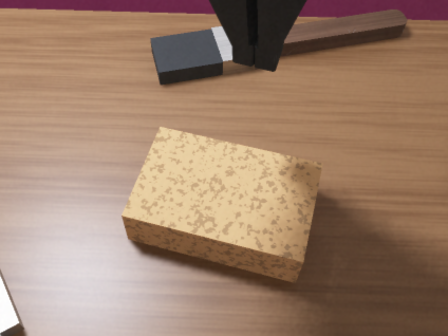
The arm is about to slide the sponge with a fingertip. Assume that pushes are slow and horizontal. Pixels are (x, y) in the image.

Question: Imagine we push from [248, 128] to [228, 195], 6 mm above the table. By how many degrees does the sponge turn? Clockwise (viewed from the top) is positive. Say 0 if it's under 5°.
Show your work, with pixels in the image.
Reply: In the image, it goes mostly down.
The center of mass is at [224, 201]. Projected to the push's height, it's at [224, 208].
The push's line passes through the center of mass.
Pushing down, through the center of mass, slides it with almost no turn.
Answer: 0
